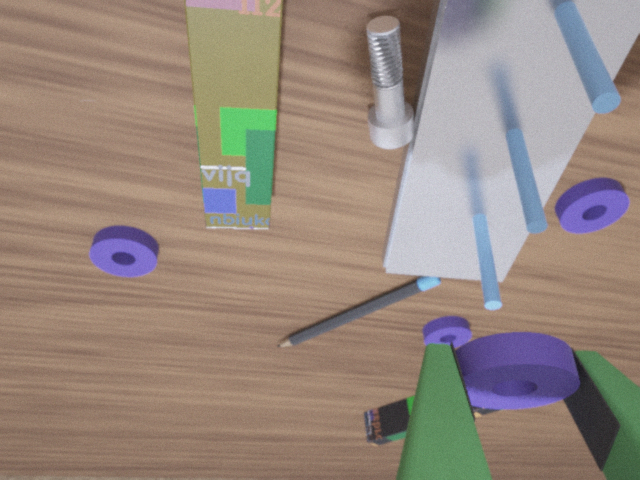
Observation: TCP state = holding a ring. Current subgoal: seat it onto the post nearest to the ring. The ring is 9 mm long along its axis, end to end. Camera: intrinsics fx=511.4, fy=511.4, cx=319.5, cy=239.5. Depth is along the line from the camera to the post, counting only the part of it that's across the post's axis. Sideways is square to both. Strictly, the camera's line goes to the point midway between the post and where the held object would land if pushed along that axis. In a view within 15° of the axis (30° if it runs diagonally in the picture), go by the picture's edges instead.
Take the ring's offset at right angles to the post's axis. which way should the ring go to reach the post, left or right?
right
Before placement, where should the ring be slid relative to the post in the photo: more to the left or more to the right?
It should be slid more to the right.
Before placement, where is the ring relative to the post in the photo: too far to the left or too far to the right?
It's too far to the left.
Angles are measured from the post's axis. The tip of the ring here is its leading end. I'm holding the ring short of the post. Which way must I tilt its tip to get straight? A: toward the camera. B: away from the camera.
B
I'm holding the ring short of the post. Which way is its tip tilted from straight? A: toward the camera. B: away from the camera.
A
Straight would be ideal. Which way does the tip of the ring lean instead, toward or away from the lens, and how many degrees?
Toward the lens, 2°
